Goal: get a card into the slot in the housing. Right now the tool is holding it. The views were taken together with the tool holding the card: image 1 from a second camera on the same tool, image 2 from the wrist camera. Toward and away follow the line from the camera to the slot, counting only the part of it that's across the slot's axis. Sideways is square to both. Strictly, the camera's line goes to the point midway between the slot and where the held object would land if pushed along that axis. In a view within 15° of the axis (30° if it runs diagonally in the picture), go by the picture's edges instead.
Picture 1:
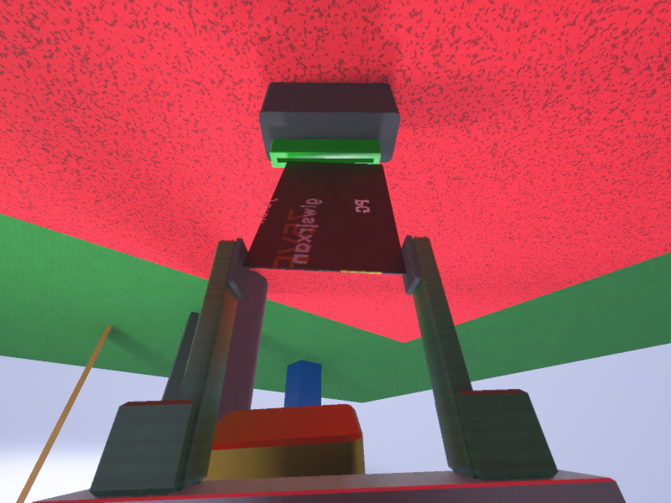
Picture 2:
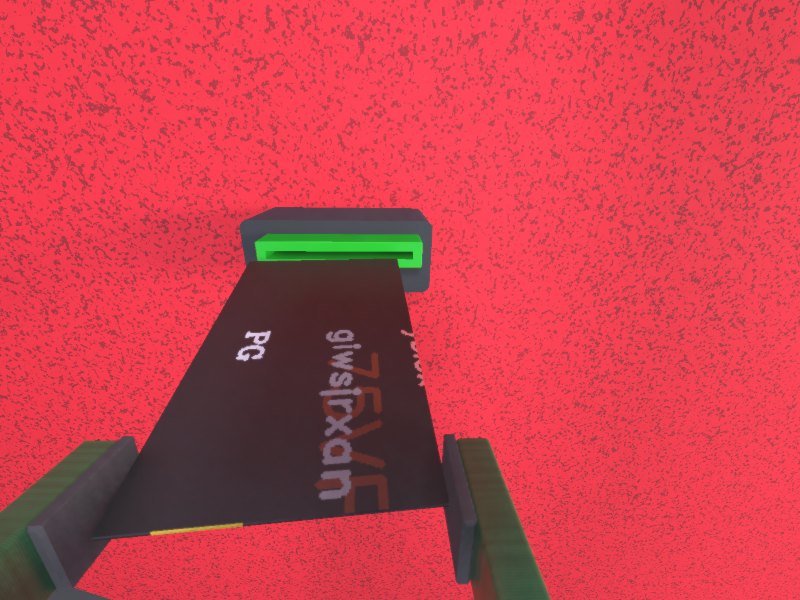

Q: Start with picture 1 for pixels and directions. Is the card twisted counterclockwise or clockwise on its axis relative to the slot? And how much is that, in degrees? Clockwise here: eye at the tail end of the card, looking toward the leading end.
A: 0 degrees
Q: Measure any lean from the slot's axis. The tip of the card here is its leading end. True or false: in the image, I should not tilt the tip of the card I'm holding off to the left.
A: False
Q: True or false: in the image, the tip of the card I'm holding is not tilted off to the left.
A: True
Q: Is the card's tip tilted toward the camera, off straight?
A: No.
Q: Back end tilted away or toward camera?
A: toward
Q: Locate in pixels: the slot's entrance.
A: [325, 160]
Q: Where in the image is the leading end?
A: [334, 163]
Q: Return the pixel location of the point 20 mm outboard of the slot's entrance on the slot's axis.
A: [325, 182]
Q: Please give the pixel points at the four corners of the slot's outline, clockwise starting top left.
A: [276, 158], [374, 158], [373, 162], [277, 162]
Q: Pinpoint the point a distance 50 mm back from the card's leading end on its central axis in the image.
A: [329, 211]
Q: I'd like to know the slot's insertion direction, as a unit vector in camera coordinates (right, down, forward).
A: [-0.01, -0.79, 0.61]
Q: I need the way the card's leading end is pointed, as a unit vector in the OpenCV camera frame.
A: [0.05, -0.65, 0.76]
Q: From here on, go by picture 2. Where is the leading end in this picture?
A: [325, 260]
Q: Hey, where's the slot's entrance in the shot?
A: [340, 255]
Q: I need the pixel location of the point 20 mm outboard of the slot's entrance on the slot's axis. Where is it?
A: [332, 271]
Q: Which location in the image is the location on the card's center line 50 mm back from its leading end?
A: [308, 356]
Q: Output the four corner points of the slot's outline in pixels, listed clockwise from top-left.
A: [265, 251], [413, 251], [412, 259], [266, 258]
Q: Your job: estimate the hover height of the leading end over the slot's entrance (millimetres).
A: 4 mm
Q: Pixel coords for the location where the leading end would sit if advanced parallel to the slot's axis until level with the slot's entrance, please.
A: [326, 257]
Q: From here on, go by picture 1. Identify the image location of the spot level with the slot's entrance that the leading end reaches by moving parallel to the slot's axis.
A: [334, 159]
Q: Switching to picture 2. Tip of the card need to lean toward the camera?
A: No
